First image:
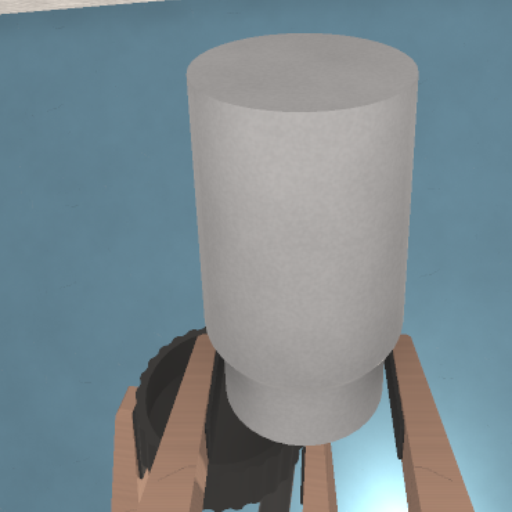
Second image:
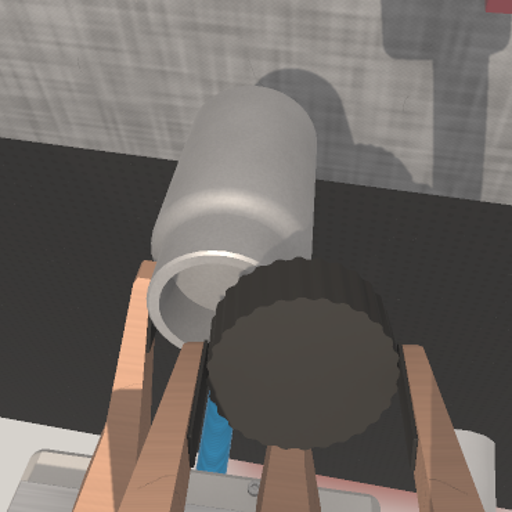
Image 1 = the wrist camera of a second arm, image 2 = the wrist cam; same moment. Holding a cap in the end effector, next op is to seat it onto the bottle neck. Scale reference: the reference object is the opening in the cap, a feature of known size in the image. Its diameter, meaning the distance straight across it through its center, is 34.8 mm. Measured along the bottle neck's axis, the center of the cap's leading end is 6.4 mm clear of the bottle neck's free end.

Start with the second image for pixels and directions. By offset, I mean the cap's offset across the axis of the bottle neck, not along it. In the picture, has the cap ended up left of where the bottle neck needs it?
No
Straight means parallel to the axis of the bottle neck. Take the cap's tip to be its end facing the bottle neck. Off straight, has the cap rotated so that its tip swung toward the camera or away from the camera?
Away from the camera
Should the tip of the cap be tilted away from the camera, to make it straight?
No
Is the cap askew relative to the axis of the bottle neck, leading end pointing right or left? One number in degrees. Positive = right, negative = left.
-5
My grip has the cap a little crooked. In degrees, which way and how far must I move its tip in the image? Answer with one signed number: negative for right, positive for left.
-5°
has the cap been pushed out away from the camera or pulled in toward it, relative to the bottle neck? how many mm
pulled in toward the camera, 3 mm
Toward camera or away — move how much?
3 mm away from the camera.
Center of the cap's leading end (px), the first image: x=222, y=391
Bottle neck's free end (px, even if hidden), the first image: x=304, y=381
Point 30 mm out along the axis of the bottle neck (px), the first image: x=304, y=479
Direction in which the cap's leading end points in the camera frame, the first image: [0.06, -0.87, -0.49]
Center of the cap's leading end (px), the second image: x=300, y=332
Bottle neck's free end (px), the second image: x=219, y=310
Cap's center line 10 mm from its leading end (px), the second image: x=302, y=365
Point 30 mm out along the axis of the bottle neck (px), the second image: x=195, y=427
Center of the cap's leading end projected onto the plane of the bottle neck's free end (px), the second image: x=301, y=310
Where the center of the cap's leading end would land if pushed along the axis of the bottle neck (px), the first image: x=221, y=370
